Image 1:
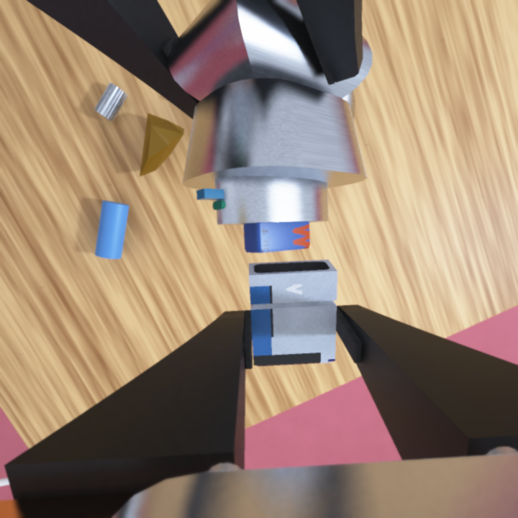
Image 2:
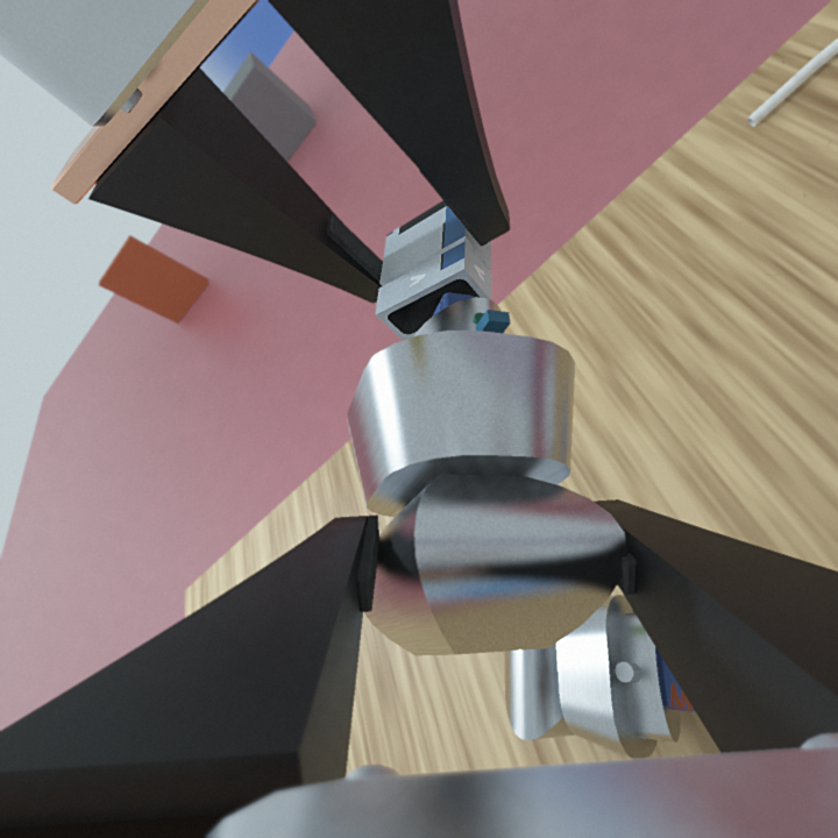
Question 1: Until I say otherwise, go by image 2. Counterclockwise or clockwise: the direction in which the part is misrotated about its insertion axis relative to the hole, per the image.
counterclockwise
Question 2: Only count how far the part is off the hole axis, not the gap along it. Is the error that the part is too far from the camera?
No
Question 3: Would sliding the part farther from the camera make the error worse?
No
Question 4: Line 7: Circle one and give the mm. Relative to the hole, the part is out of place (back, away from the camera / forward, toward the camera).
Forward, toward the camera, 2 mm
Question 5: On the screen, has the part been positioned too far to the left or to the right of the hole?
It has been positioned too far to the right.
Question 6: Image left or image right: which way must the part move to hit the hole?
Image left
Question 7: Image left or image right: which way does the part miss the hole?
Image right
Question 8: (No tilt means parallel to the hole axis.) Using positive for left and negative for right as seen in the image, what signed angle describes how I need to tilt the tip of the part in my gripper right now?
-7°
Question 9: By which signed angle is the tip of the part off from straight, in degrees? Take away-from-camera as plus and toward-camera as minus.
-9°
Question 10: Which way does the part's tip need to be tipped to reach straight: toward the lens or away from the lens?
Away from the lens, by 9°.
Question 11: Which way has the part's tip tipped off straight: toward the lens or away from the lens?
Toward the lens, by 9°.
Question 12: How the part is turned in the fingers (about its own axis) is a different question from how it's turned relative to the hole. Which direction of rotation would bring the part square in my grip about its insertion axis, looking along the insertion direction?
Counterclockwise
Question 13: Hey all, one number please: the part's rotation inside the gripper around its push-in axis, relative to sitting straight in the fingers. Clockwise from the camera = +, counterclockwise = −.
17°
